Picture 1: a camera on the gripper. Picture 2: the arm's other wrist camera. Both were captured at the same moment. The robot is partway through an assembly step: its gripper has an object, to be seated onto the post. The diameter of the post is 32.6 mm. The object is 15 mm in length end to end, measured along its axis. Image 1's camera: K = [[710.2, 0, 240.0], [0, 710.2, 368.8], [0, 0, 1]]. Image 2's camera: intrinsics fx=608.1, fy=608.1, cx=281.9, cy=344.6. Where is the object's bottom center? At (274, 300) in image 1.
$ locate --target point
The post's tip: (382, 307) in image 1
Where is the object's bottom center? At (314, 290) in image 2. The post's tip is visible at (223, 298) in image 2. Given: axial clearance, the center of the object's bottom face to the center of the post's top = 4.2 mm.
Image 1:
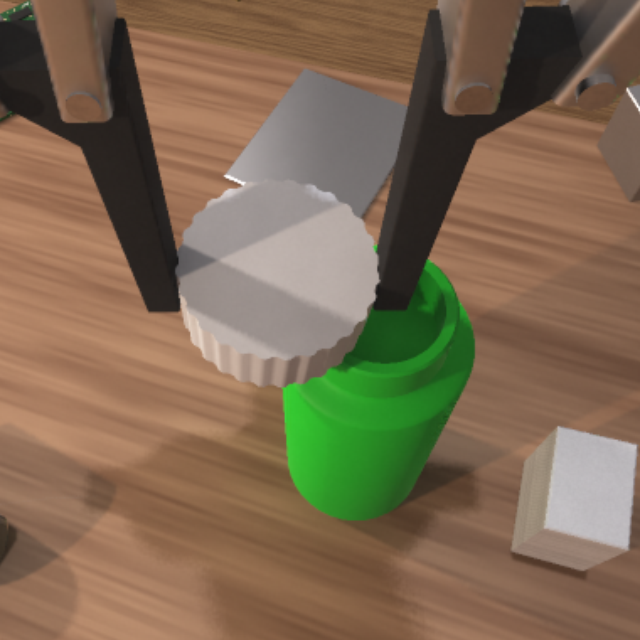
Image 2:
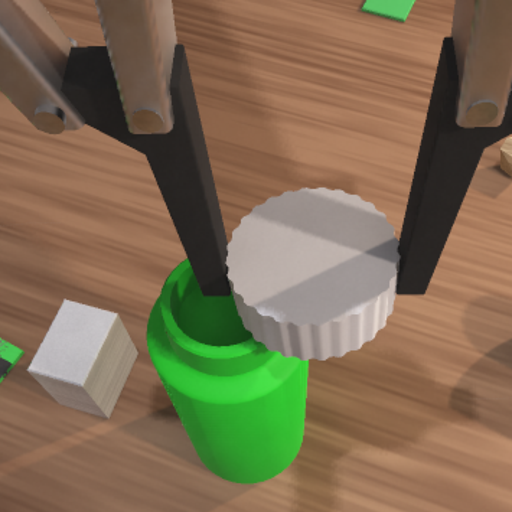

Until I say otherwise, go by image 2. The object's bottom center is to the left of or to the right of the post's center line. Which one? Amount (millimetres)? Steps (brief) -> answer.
Bottom at (314, 290), post at (223, 298)
Gap along the axis ≈ 4.2 mm
Pushed straight on, it lands at (314, 299)
Its miss has a component of 90.9 px to the right
Scale that way ≈ 3.97 px/mm
Offset = 90.9 / 3.97 = 22.9 mm
Answer: Right, 22.9 mm
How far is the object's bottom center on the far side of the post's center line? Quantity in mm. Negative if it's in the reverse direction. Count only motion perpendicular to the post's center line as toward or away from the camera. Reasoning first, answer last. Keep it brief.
Image 2: bottom at (314, 290), post at (223, 298)
Image 1: bottom at (274, 300), post at (382, 307)
Let g be the gap along the axis, d the offset away from image 2's camera, and s the offset to the right in image 2
s ≈ 22.9 mm
In image 2 it looks -2.2 mm out along the axis: 0.51 g + 0.85 d - 0.12 s = -2.2
In image 1 it looks -2.5 mm out along the axis: 0.5 g - 0.82 d - 0.27 s = -2.5
Solving: g = 4.2 mm, d = -1.9 mm
Answer: -1.9
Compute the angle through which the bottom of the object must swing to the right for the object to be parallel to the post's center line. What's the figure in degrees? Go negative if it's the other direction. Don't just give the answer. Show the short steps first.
Bottom at (314, 290)
10 mm back along its center line: (312, 266)
If it were straight, that would be at (316, 268)
The difference has a component of 3.5 px to the left
At about 4.32 px/mm, that's 3.5 / 4.32 = 0.8 mm
Its top leans asin(0.8 / 10) = 5° that way, so its bottom points to the right
Answer: -5
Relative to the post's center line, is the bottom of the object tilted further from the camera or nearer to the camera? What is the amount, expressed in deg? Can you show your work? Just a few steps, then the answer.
If it were straight, the object would be seen about 31° from end-on
It's seen about 35° from end-on
Its top leans 35 - 31 = 4° further from the camera, so its bottom points nearer to the camera
Answer: Nearer, 4°
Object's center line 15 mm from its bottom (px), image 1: (277, 265)
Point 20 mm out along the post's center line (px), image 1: (392, 254)
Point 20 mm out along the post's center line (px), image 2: (214, 253)
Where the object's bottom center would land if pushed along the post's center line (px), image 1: (274, 310)
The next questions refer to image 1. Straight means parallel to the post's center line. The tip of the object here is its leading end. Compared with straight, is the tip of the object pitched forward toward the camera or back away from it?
The tip is pitched back away from the camera.
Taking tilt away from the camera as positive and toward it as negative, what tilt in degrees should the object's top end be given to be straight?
+4°
